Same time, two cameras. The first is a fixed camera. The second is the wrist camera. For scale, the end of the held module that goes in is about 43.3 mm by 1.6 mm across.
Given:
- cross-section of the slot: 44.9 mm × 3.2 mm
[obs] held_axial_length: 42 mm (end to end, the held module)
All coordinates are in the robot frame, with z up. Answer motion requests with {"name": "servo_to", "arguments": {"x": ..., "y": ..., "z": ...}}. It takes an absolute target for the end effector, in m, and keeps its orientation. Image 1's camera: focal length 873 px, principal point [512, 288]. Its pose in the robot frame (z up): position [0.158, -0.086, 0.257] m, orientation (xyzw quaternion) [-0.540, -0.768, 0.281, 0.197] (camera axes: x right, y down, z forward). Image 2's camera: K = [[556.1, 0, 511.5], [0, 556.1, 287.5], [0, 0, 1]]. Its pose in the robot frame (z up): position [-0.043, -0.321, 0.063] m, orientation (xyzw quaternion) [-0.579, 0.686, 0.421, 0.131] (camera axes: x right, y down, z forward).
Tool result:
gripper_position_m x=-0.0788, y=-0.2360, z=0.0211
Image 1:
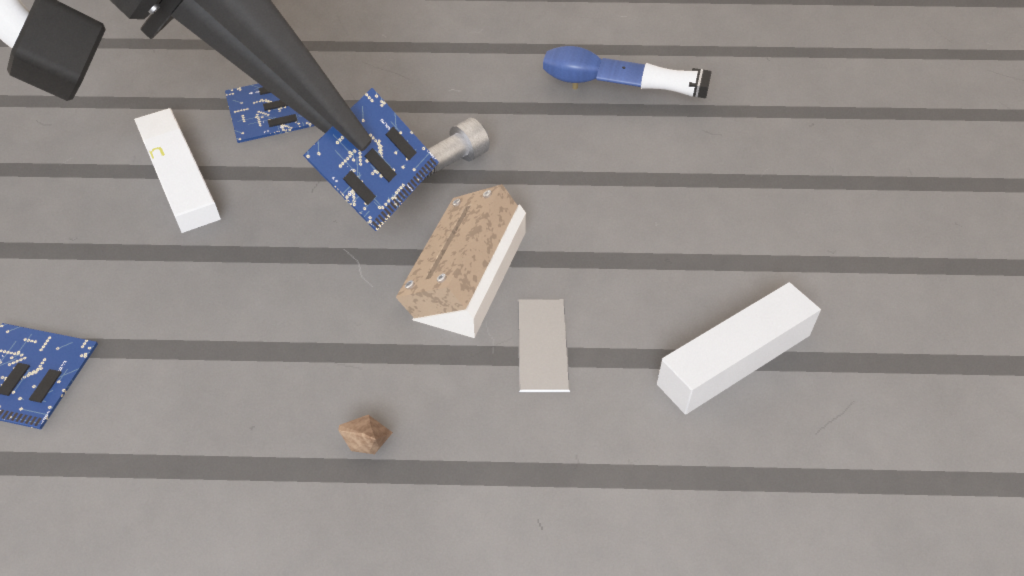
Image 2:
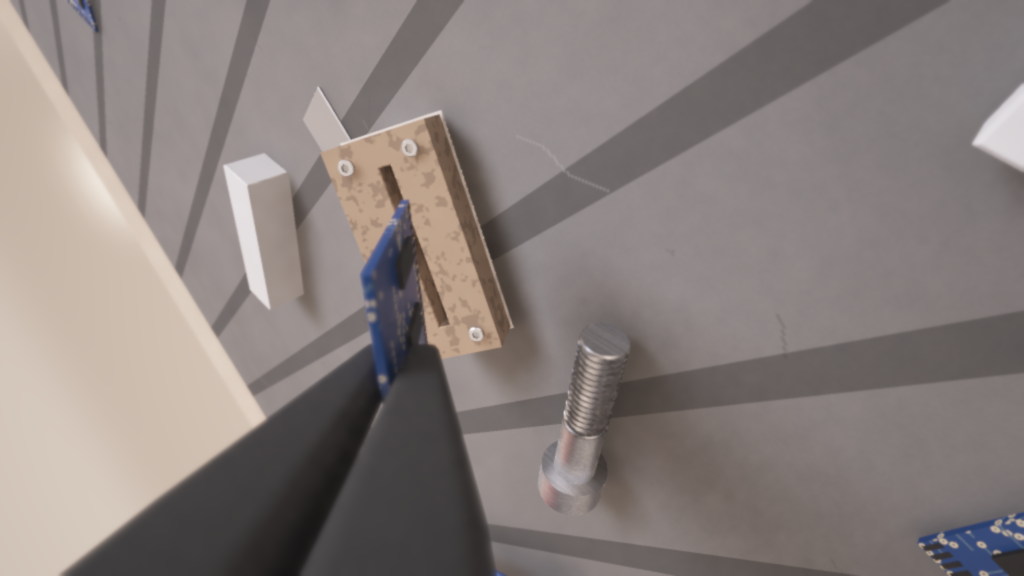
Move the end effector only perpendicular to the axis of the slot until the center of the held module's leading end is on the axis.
{"name": "servo_to", "arguments": {"x": -0.0740, "y": -0.2299, "z": 0.0252}}
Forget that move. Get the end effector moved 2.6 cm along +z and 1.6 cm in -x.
{"name": "servo_to", "arguments": {"x": -0.0948, "y": -0.2360, "z": 0.0471}}
